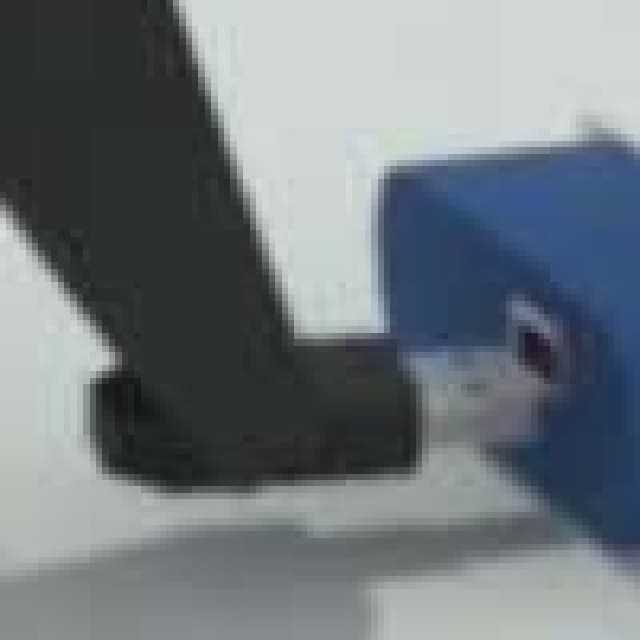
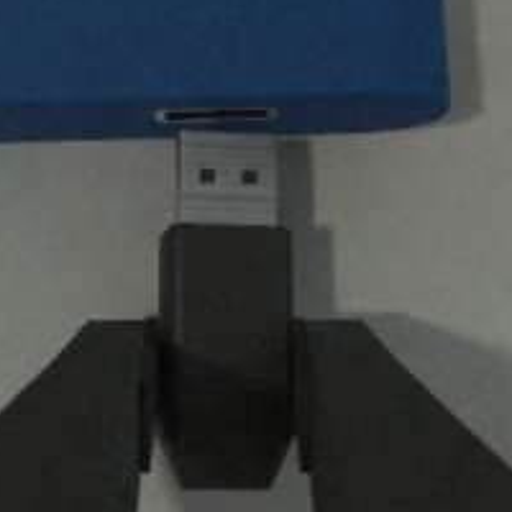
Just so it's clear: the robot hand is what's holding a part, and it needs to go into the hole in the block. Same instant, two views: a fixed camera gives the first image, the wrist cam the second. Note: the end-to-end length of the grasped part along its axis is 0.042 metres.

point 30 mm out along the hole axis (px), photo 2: [222, 365]
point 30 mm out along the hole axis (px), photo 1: [238, 392]
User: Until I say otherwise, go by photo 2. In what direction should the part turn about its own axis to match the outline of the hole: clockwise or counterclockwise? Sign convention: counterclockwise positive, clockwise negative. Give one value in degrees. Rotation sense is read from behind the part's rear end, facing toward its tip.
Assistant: +11.5
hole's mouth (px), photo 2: [216, 114]
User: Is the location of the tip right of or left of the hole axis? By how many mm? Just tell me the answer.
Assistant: right, 1.0 mm
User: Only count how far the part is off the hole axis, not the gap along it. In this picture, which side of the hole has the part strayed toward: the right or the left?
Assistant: It has strayed toward the right.
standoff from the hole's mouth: 1.9 mm
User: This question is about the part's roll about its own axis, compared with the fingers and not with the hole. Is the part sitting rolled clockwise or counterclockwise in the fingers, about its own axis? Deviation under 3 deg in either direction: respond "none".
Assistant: clockwise
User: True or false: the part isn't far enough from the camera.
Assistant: False
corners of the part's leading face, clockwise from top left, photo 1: [507, 345], [541, 398], [539, 440], [505, 387]
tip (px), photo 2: [225, 135]
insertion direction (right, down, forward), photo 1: [0.94, -0.13, 0.30]
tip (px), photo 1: [523, 392]
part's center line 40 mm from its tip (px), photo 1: [118, 425]
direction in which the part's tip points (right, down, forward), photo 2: [0.00, -0.96, 0.29]
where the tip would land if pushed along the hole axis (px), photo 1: [542, 390]
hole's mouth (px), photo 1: [536, 351]
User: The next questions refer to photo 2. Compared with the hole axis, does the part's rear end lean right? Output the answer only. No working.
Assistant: no
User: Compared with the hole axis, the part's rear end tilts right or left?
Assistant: left
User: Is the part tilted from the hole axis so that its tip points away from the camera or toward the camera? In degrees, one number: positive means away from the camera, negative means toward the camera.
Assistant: +2.9
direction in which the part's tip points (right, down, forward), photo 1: [0.95, -0.08, 0.29]
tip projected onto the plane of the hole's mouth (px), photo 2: [224, 120]
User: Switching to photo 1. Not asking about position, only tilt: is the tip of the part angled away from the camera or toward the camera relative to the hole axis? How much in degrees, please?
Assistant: toward, 0.7 deg
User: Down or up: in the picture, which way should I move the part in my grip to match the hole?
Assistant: up
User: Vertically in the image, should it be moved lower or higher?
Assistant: Higher
